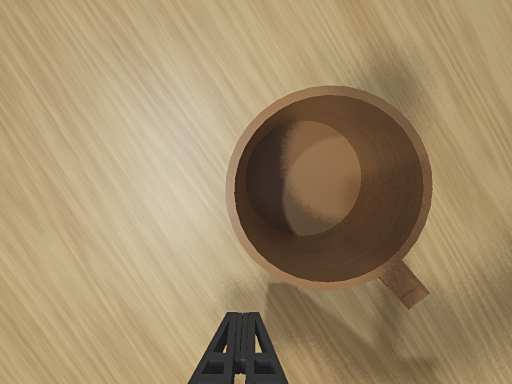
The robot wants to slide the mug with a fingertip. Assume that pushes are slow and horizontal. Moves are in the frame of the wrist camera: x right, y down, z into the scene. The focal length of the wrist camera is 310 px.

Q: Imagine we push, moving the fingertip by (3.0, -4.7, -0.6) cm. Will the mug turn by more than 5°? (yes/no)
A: no
